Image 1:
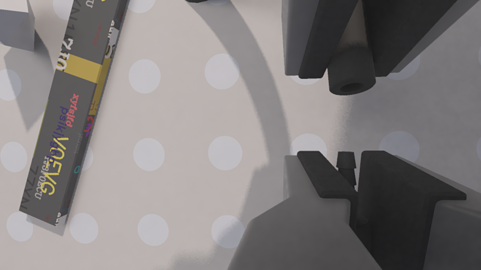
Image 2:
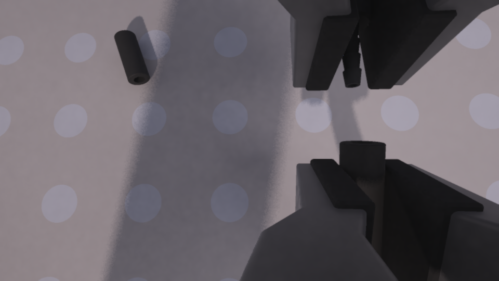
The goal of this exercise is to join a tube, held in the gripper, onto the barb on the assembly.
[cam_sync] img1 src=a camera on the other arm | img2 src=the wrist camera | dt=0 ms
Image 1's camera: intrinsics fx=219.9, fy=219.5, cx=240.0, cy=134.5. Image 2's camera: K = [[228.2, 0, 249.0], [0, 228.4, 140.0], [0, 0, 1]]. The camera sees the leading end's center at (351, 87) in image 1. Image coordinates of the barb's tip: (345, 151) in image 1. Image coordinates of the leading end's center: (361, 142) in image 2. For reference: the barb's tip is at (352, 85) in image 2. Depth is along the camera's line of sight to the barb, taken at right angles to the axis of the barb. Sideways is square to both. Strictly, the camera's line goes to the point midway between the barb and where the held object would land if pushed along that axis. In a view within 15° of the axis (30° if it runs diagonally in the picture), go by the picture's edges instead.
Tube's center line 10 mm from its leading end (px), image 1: (347, 52)
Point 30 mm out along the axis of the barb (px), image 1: (344, 41)
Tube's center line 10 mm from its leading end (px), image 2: (360, 181)
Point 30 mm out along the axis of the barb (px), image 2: (358, 194)
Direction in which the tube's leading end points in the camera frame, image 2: [-0.02, -1.00, -0.10]
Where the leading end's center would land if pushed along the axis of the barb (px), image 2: (358, 79)
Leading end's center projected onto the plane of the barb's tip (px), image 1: (352, 153)

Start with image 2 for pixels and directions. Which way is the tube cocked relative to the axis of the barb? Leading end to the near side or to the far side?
Near side

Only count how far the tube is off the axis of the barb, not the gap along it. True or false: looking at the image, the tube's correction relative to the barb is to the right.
False

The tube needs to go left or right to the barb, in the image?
Left

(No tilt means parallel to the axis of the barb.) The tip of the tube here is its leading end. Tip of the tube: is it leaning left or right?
Right.

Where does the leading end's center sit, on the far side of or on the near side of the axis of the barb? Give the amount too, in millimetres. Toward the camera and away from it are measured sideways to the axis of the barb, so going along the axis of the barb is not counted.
Near side, 3.9 mm

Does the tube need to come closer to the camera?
No.

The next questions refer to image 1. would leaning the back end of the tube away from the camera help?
no

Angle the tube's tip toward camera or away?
away
